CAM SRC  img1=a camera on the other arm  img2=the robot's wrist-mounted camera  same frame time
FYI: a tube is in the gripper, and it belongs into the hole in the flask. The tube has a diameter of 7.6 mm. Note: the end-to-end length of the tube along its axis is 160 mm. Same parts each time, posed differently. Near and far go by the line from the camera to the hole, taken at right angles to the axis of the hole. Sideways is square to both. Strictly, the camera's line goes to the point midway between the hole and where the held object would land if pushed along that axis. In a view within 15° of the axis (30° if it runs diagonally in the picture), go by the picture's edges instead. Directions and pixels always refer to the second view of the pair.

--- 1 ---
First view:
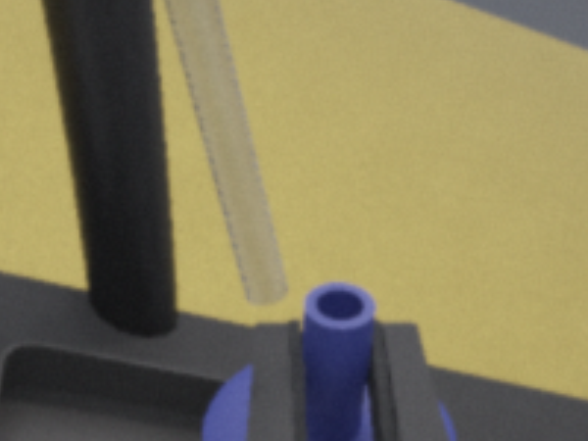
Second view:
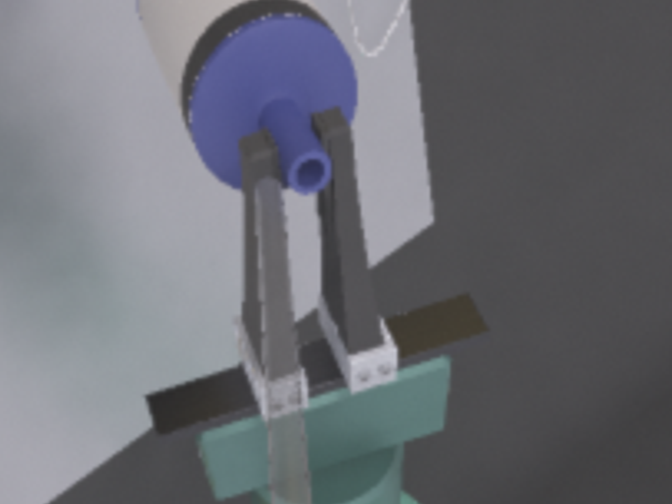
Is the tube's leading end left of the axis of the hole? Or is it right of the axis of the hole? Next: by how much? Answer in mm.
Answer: left, 12.0 mm

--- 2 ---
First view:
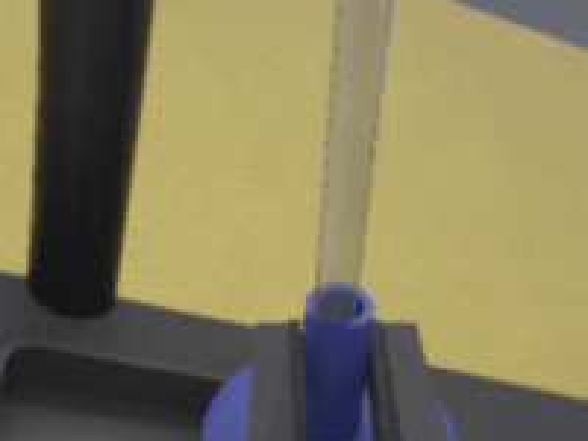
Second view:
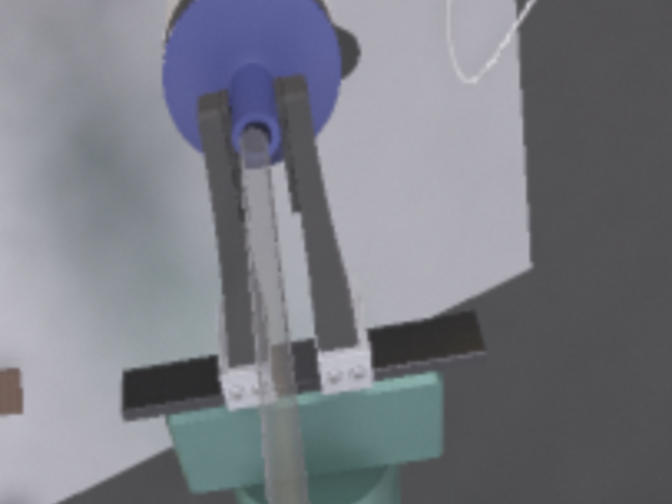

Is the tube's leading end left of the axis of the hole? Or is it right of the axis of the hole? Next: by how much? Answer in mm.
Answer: left, 0.9 mm

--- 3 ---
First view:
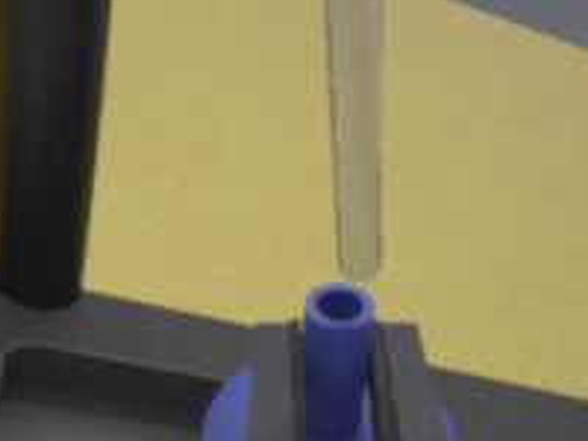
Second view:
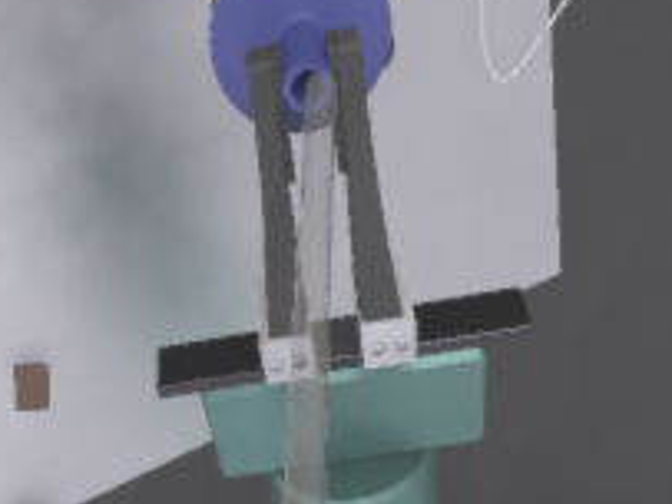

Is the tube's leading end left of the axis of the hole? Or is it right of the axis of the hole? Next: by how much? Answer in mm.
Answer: right, 3.3 mm

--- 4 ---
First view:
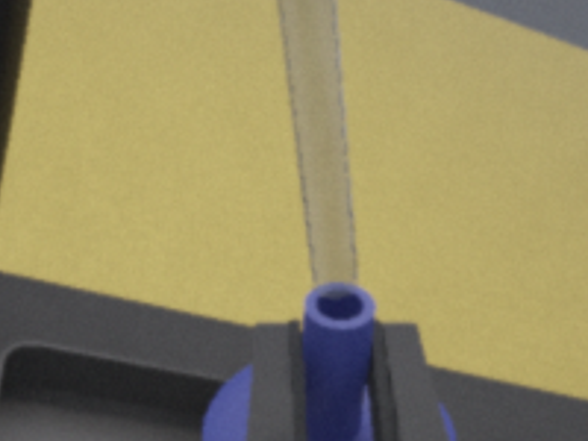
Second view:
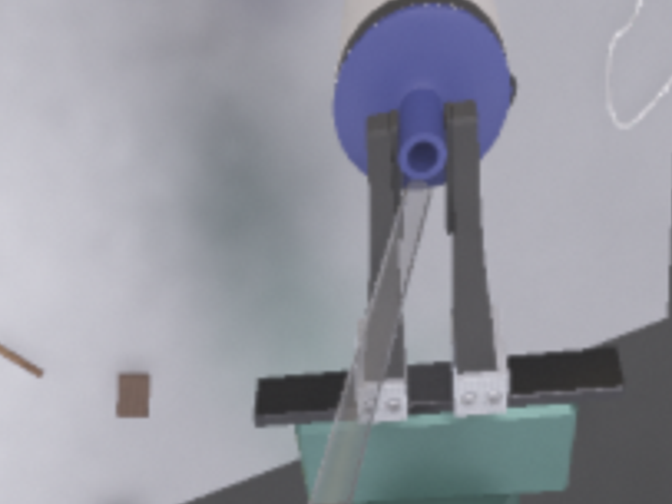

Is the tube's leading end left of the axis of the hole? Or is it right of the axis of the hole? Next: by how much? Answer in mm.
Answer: left, 1.7 mm

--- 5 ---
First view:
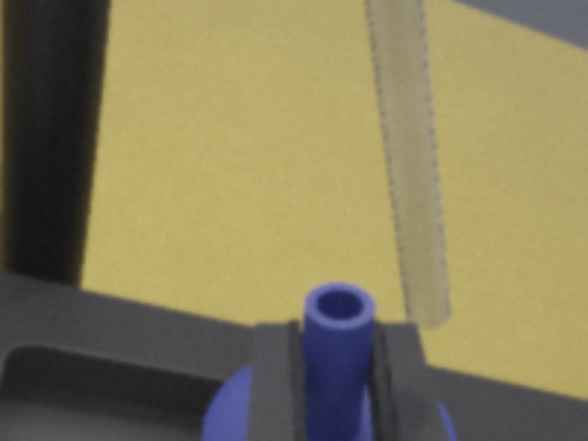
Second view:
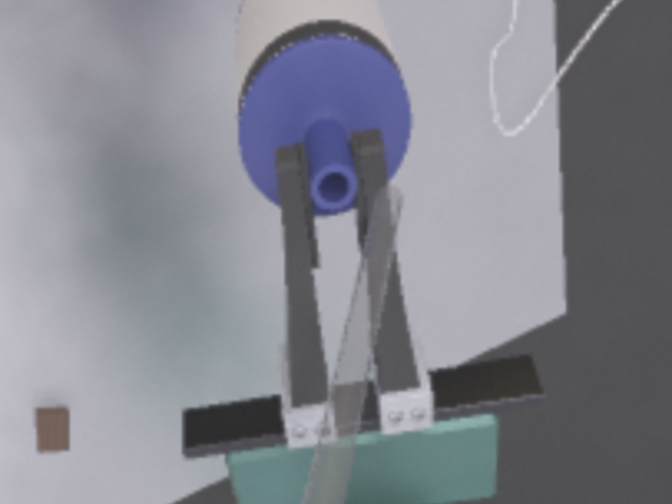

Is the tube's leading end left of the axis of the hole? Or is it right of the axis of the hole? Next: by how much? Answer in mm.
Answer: right, 13.9 mm
